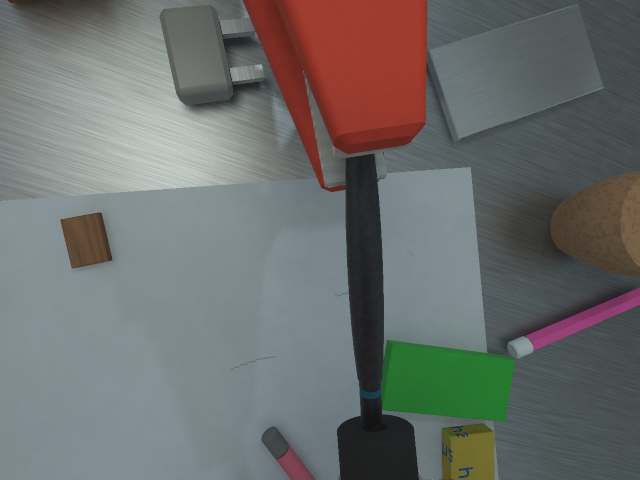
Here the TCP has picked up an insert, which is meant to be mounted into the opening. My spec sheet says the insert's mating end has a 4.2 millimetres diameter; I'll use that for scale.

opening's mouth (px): [374, 426]
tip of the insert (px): [371, 419]
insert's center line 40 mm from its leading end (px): [362, 215]
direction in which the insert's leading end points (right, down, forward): [0.06, 0.98, 0.18]
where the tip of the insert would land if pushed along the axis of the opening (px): [372, 429]
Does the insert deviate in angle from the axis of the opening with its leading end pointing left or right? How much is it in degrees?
left, 2°
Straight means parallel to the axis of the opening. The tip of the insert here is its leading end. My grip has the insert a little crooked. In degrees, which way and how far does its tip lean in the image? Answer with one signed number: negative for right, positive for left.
2°
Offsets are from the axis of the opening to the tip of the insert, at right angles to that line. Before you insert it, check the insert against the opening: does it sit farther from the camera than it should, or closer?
Closer
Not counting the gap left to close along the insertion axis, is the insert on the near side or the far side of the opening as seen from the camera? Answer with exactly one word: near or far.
near
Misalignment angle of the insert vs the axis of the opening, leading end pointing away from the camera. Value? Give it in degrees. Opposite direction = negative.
16
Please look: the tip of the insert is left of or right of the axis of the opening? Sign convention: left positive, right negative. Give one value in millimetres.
0.5
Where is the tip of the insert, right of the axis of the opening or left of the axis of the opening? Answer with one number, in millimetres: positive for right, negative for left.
-0.5
